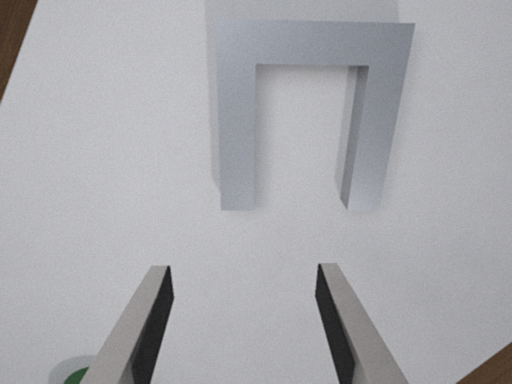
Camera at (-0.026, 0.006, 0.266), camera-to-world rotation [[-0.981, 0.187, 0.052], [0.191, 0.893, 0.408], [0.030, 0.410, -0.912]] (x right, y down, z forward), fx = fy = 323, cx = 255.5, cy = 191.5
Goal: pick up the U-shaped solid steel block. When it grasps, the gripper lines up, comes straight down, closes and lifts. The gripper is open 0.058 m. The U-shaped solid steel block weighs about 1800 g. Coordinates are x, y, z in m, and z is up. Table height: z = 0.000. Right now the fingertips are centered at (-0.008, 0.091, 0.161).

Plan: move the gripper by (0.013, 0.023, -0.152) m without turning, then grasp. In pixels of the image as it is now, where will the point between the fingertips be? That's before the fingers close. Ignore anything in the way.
(235, 188)

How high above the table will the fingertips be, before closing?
0.010 m

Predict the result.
It swings in the fingers, since they grip too far from its center of mass.

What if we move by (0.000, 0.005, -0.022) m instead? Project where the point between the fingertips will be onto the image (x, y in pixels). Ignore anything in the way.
(246, 257)

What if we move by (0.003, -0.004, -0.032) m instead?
(237, 231)
